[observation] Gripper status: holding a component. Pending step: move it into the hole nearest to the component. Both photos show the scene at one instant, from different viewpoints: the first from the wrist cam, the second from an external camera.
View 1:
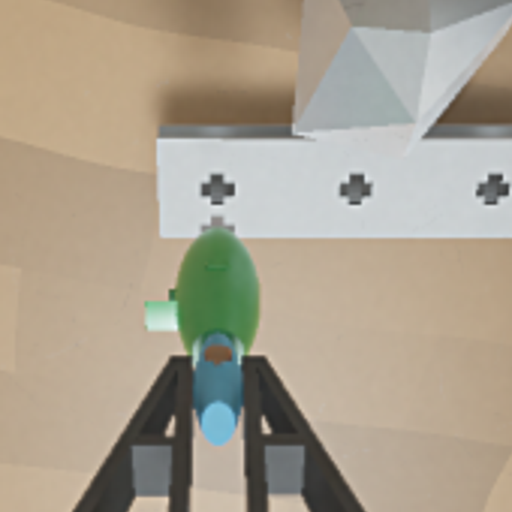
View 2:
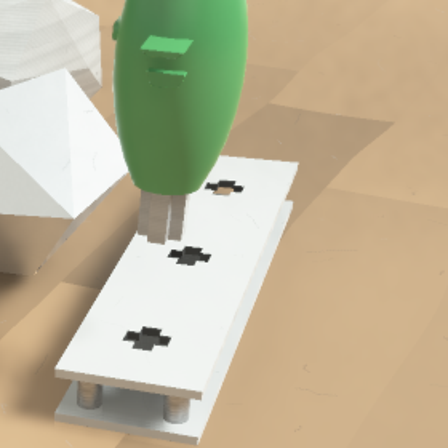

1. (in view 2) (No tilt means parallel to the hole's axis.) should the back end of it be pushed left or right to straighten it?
left
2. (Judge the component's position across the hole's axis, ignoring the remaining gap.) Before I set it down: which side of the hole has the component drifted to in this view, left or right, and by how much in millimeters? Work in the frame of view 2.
Right, 1.5 millimeters
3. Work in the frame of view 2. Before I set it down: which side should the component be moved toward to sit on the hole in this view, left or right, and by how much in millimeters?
Left, 1.5 millimeters
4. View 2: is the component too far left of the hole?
no
